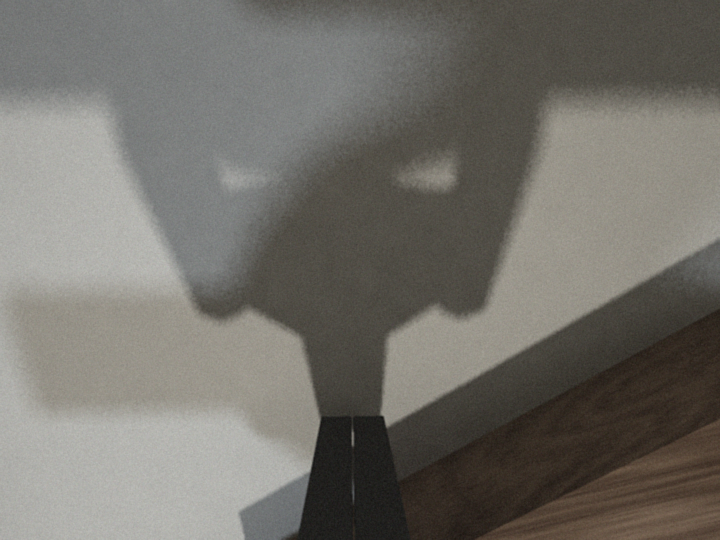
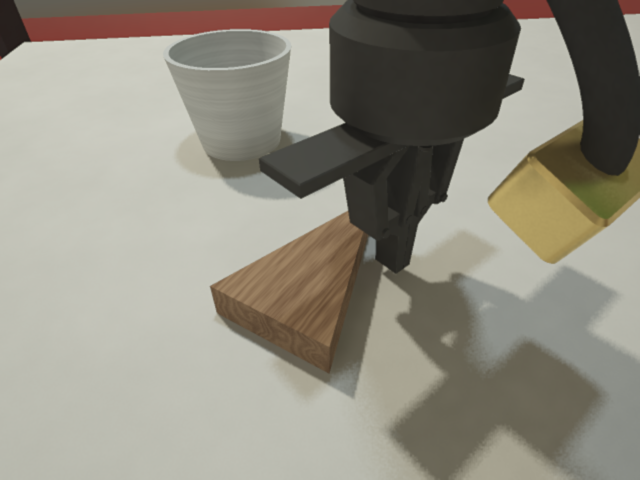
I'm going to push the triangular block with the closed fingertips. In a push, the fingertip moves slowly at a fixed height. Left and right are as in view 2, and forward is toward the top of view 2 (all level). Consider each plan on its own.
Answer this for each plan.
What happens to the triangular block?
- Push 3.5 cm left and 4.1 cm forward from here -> It slides, and turns counterclockwise by about 30° (seen from above).
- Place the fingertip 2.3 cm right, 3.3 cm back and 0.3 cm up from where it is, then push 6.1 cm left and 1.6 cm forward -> It slides along with almost no turn.
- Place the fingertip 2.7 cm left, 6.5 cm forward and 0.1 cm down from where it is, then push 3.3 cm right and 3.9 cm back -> It slides, and turns clockwise by about 20° (seen from above).
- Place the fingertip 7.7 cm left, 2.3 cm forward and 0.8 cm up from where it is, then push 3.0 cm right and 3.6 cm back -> It slides along with almost no turn.
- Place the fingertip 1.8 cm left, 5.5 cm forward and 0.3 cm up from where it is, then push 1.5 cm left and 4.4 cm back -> It slides, and turns clockwise by about 15° (seen from above).
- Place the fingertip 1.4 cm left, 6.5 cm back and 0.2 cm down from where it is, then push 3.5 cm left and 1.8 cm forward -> It slides, and turns clockwise by about 25° (seen from above).
